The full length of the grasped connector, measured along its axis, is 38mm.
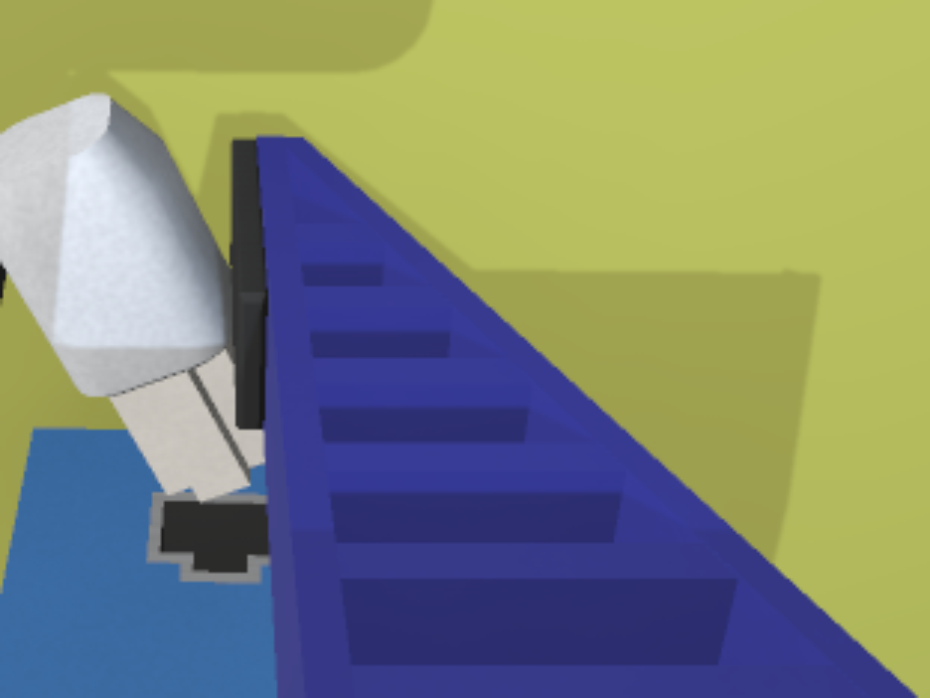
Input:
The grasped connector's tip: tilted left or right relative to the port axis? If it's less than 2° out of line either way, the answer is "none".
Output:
right
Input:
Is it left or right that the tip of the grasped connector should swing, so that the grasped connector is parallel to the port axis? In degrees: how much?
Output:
24° left
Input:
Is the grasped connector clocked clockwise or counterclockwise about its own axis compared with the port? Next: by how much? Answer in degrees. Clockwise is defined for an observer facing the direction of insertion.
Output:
2° counterclockwise
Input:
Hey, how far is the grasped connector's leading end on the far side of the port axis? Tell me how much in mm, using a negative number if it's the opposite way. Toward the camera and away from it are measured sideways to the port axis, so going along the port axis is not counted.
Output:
-2.4
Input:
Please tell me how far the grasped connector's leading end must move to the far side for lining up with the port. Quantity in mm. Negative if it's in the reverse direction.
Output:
2.4
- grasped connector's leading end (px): [225, 453]
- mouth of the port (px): [221, 528]
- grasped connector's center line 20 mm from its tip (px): [135, 293]
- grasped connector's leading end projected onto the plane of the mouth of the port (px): [223, 546]
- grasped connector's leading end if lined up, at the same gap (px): [222, 435]
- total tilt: 24°
